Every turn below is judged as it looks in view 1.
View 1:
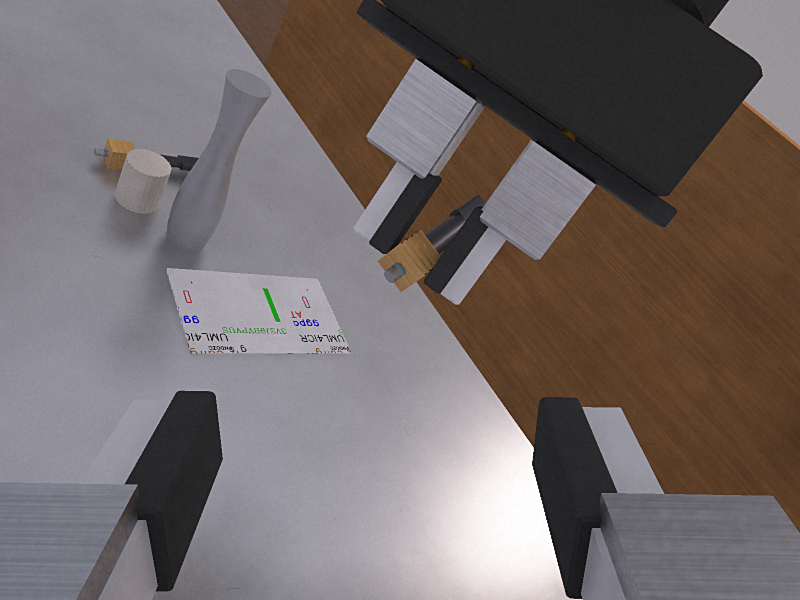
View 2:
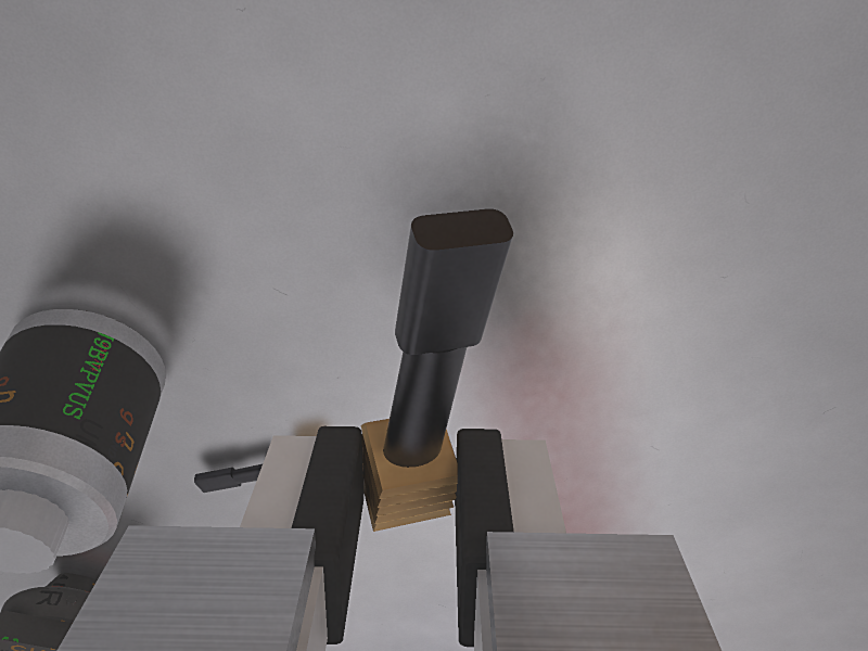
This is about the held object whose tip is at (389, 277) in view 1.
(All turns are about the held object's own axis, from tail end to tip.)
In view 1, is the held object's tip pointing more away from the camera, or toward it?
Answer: toward

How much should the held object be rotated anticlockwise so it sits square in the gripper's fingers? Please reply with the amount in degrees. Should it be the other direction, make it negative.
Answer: +17
